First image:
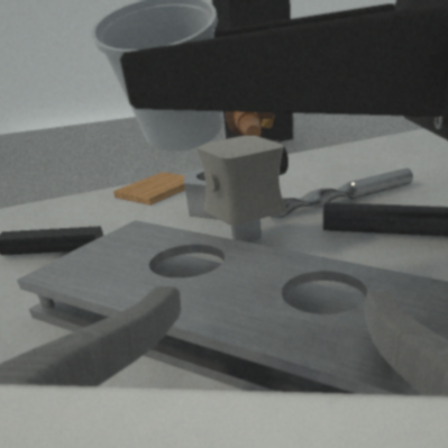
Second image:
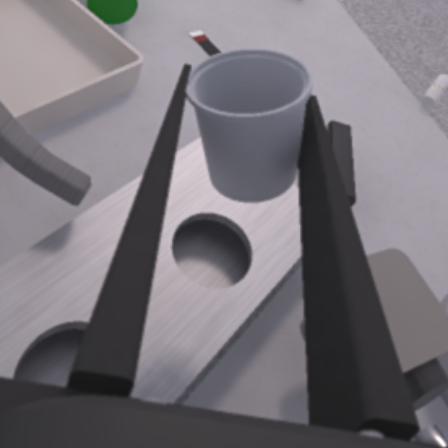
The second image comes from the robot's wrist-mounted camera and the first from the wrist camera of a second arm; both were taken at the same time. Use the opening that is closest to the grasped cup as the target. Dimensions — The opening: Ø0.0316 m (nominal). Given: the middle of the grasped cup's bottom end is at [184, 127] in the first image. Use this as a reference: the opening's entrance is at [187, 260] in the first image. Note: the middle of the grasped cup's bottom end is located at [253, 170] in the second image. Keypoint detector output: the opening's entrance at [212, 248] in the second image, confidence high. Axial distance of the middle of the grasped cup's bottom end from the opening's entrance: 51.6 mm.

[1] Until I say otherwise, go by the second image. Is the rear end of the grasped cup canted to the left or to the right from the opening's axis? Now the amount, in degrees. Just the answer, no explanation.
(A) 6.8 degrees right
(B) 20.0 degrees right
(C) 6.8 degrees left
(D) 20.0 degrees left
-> D
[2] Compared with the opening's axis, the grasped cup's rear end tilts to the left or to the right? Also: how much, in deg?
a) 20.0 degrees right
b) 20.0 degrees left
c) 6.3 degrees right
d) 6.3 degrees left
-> b
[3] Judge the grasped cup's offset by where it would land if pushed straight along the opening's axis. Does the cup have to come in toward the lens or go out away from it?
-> out
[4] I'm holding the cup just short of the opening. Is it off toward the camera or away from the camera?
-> It's off toward the camera.
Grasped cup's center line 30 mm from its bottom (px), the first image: [158, 37]
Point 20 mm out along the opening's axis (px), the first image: [179, 214]
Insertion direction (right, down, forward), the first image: [0.03, 0.82, 0.57]
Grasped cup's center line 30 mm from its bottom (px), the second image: [249, 91]
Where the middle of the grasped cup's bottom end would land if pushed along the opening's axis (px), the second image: [212, 265]
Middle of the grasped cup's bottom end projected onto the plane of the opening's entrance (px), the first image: [203, 257]
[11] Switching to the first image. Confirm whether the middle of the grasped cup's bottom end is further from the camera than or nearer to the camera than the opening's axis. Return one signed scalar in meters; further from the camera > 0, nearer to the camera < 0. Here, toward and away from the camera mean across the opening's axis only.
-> 0.000
